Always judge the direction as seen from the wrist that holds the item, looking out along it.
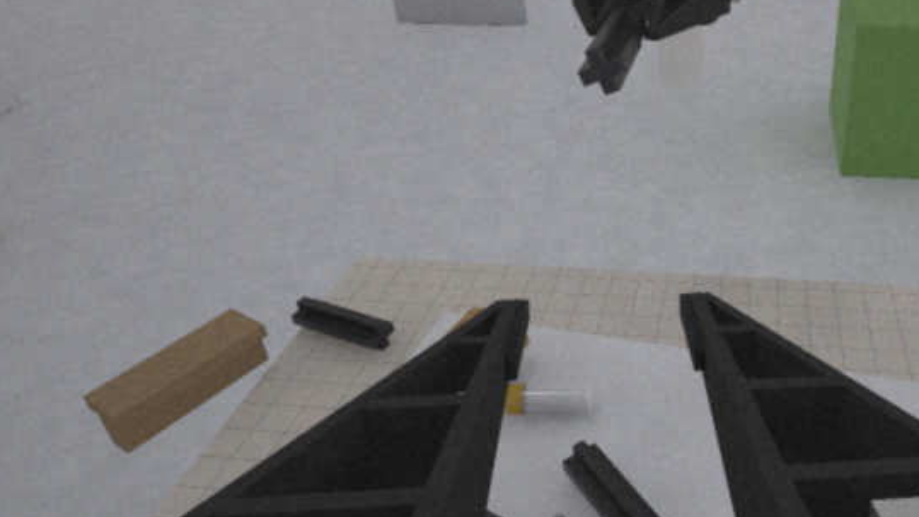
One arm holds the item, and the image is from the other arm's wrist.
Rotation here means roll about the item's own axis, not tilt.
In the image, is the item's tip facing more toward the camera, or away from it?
toward

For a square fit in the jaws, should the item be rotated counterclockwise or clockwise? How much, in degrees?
counterclockwise, 25 degrees

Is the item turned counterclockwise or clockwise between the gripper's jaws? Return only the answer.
clockwise
